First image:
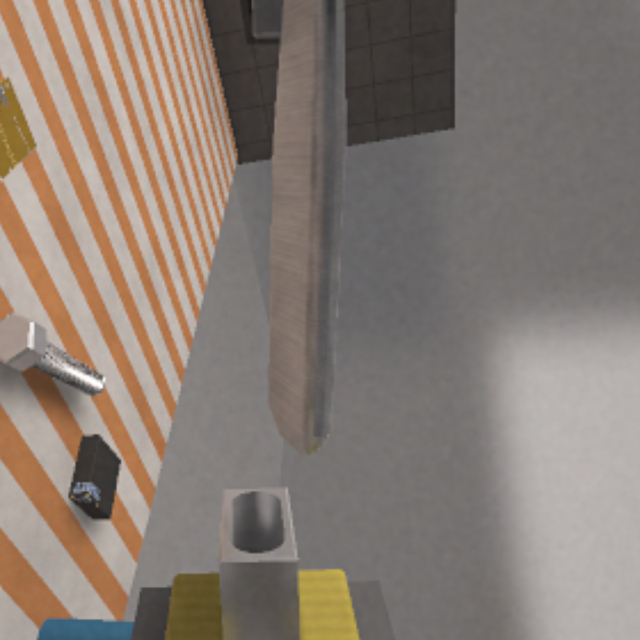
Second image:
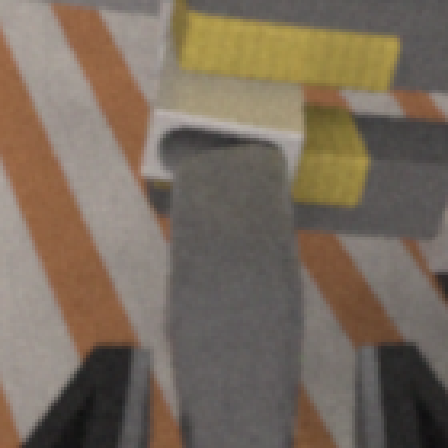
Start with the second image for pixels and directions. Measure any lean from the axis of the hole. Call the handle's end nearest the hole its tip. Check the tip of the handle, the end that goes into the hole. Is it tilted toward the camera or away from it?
Away from it

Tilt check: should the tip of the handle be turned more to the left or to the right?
right

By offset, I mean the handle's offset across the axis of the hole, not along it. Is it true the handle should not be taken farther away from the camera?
No

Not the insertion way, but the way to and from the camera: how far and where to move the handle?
6.2 mm farther from the camera

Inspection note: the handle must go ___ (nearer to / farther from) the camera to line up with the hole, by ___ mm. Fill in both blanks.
Farther from, 6.2 mm

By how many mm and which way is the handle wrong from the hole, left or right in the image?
1.0 mm right

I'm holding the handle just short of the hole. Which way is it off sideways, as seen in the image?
Right.

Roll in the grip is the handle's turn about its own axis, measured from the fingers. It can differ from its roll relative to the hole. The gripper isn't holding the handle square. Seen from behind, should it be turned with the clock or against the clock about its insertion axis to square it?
It should be turned with the clock.

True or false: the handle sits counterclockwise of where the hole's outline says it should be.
True.

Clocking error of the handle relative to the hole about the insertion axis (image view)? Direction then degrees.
CCW 21 deg
